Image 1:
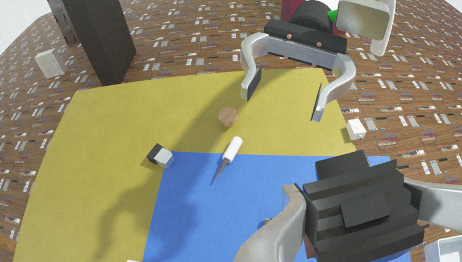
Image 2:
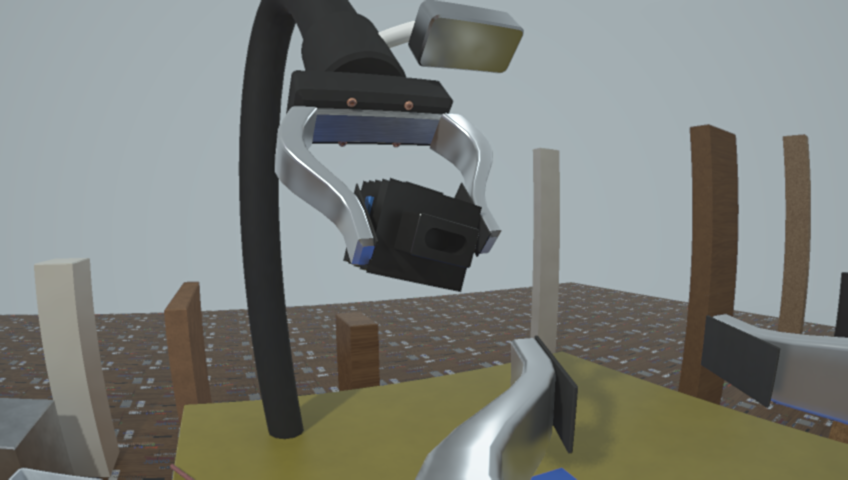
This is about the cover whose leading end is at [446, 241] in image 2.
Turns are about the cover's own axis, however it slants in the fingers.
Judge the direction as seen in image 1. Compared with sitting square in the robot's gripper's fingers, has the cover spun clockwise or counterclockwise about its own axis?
Counterclockwise
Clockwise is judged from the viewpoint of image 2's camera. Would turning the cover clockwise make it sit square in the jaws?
No
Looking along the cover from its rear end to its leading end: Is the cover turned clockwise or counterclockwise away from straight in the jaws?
Counterclockwise
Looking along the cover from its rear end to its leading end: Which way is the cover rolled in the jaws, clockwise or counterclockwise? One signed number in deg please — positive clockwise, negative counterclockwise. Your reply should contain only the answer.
-17
